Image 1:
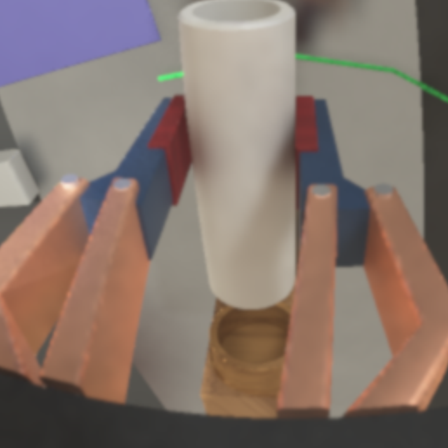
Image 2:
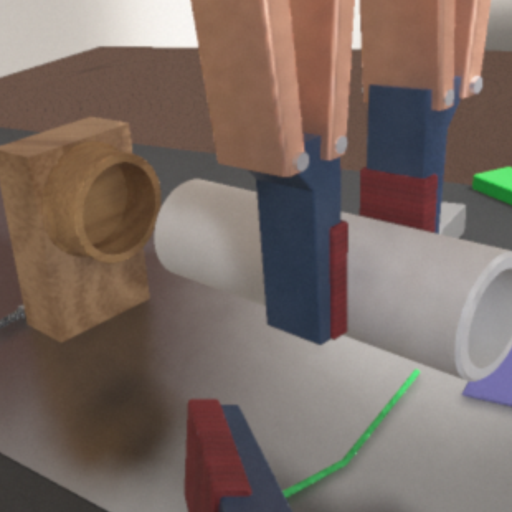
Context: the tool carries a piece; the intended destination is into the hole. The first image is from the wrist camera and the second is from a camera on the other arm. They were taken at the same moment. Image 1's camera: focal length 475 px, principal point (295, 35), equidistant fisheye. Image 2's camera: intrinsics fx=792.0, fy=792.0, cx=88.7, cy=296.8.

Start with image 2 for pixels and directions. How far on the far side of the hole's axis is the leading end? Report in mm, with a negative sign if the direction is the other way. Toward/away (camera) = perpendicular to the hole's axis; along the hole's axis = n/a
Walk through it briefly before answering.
Image 2: leading end at (190, 227), hole at (120, 209)
Image 1: leading end at (251, 277), hole at (257, 331)
Let g be the gap along the axis, d the offset away from image 2's camera, and s the offset downward in image 2
s ≈ -1.0 mm
In image 2 it looks 27.3 mm out along the axis: 0.66 g + 0.75 d = 27.3
In image 1 it looks -0.3 mm across the axis (right is positive): -0.79 d + 0.62 s = -0.3
Solving: g = 41.8 mm, d = -0.4 mm
Answer: -0.4
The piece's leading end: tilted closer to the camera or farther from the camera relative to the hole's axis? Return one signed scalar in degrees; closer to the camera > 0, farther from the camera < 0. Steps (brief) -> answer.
Leading end at (190, 227)
50 mm back along its center line: (297, 259)
If it were straight, that would be at (297, 259)
The difference has a component of 0.1 px farther from the camera
At about 1.82 px/mm, that's 0.1 / 1.82 = 0.1 mm
Its back end leans asin(0.1 / 50) = 0° that way
Answer: 0
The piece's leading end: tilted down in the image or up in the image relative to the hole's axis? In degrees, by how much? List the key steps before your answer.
Leading end at (190, 227)
50 mm back along its center line: (297, 259)
If it were straight, that would be at (297, 259)
The difference has a component of 0.0 px down in the image
At about 3.08 px/mm, that's 0.0 / 3.08 = 0.0 mm
Its back end leans asin(0.0 / 50) = 0° that way
Answer: 0 deg
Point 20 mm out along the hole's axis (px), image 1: (255, 306)
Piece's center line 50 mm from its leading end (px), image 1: (245, 184)
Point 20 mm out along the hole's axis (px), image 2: (152, 218)
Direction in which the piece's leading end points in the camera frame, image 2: [-0.61, -0.27, 0.75]
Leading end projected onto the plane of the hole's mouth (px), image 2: (120, 206)
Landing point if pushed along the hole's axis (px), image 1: (256, 333)
